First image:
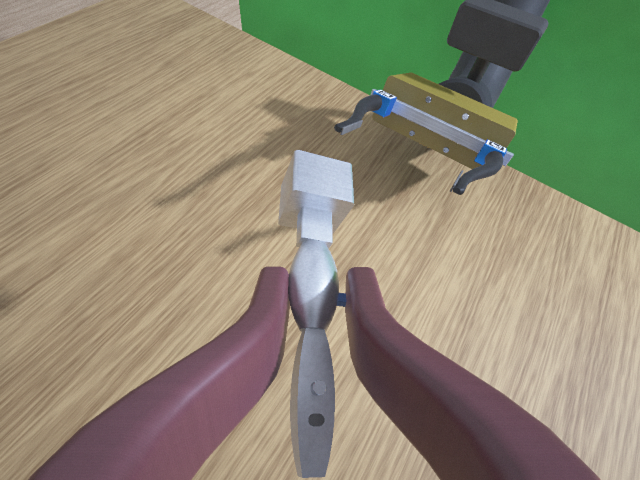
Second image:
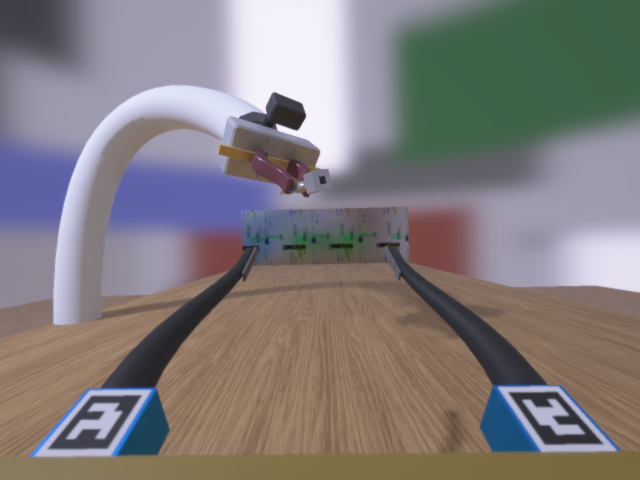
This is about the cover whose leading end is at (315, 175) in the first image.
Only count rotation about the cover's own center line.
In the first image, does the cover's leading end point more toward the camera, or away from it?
away
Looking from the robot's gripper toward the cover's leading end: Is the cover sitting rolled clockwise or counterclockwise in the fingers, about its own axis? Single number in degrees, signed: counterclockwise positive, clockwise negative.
-19
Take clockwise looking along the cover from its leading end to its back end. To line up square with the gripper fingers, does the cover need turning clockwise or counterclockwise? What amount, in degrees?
19° clockwise
